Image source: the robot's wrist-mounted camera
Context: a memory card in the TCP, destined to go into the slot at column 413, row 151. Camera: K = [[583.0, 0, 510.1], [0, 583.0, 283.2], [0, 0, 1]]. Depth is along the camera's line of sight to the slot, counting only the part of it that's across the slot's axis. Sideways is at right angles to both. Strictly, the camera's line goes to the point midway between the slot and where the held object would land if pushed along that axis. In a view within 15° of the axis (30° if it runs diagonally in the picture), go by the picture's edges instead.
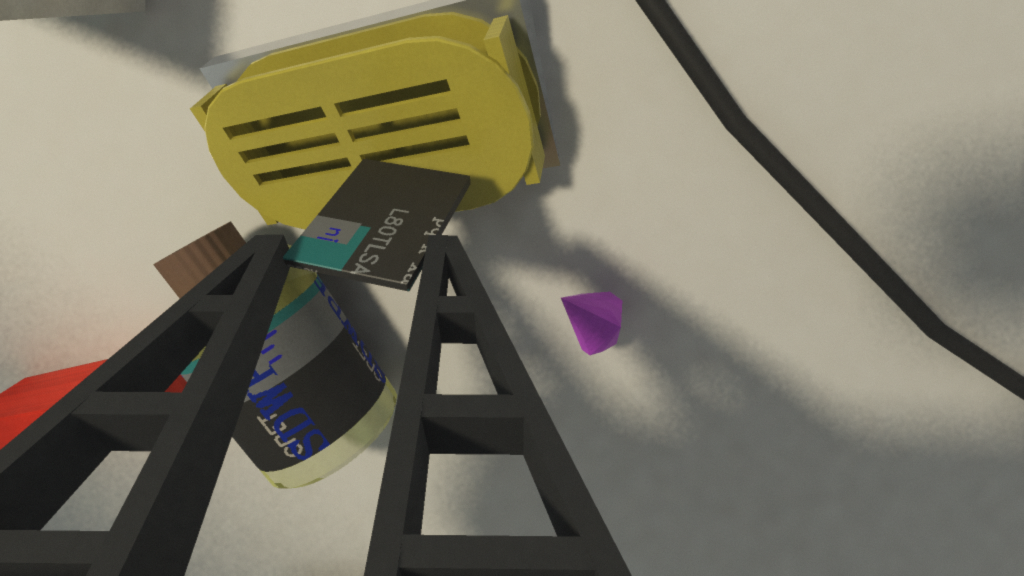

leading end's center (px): x=416, y=170
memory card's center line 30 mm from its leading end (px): x=349, y=267
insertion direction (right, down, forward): [0.14, -0.68, 0.72]
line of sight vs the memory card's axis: 43.3°
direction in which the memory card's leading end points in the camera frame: [0.28, -0.69, 0.66]
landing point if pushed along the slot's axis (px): x=421, y=160
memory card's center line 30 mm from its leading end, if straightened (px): x=371, y=264
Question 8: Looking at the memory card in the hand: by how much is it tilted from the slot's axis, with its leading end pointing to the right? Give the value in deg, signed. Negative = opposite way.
6.0
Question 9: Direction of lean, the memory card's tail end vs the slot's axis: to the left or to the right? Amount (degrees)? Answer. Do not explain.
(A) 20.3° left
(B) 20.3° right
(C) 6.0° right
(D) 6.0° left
D
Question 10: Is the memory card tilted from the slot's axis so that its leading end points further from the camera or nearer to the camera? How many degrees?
nearer, 6.5°
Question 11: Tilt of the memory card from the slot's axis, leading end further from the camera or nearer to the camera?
nearer
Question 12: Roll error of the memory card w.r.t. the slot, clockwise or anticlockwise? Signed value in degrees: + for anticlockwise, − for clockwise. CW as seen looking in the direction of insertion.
-14.9
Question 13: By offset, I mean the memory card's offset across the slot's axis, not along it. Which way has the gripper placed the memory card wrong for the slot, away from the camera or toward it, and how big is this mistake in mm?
Away from the camera, 1 mm.
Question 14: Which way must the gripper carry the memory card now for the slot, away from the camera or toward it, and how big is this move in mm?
Toward the camera, 1 mm.
